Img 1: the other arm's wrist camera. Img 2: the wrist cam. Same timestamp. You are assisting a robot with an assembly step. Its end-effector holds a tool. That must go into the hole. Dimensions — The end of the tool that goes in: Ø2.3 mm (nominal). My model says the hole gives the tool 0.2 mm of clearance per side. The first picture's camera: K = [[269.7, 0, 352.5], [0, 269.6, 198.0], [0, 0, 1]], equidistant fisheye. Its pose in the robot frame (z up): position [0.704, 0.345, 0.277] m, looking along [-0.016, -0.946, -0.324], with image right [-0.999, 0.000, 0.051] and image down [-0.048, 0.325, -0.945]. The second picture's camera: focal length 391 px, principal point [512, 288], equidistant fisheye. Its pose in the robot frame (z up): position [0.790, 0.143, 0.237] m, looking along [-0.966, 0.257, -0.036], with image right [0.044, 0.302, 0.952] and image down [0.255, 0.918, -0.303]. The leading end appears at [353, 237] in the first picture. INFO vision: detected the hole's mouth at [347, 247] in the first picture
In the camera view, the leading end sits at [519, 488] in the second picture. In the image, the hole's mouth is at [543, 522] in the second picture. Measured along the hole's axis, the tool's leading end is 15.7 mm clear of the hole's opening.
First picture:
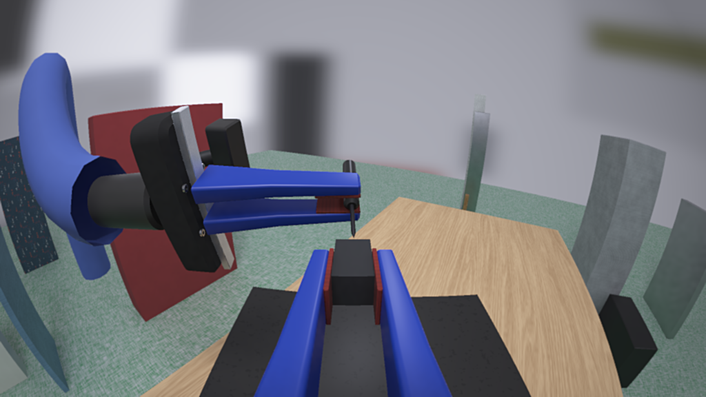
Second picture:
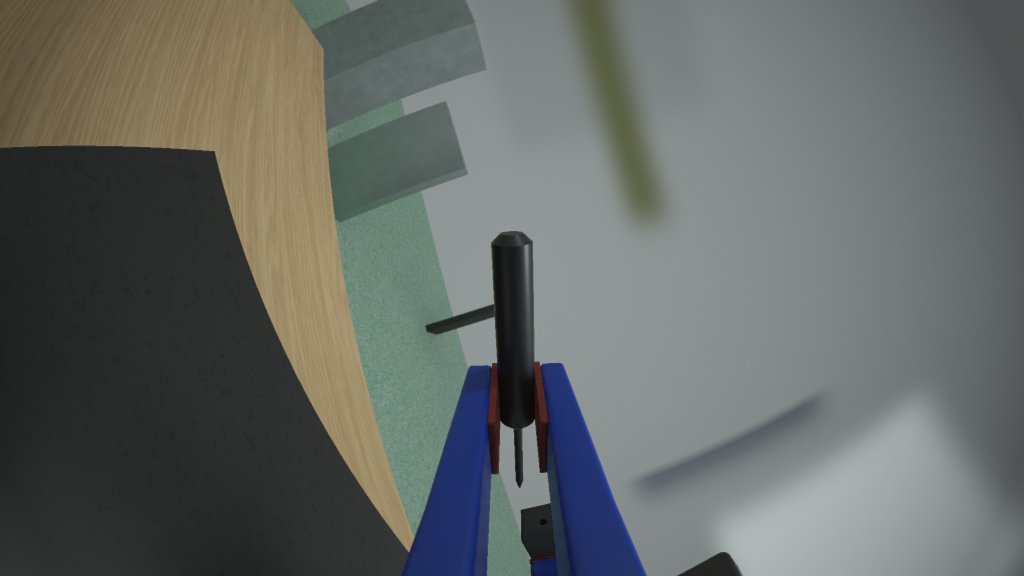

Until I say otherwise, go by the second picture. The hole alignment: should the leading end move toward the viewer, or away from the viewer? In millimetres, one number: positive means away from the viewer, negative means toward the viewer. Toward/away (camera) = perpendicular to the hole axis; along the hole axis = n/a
-3
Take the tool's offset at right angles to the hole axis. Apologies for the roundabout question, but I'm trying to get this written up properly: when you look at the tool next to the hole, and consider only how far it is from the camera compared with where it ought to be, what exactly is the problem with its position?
It's too far from the camera
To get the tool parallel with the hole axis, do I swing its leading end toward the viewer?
yes
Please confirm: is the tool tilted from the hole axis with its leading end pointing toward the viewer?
no
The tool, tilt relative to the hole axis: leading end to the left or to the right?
left
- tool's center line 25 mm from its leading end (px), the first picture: [351, 207]
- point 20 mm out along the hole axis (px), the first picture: [348, 228]
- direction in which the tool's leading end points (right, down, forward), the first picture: [0.04, 0.57, -0.82]
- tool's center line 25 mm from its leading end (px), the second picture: [517, 426]
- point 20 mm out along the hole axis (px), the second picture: [525, 482]
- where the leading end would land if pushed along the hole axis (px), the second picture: [534, 518]
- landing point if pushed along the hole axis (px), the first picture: [353, 253]
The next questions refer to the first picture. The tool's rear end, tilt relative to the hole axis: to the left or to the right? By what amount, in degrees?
3° left
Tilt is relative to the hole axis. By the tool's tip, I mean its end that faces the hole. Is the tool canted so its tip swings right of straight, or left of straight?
Right
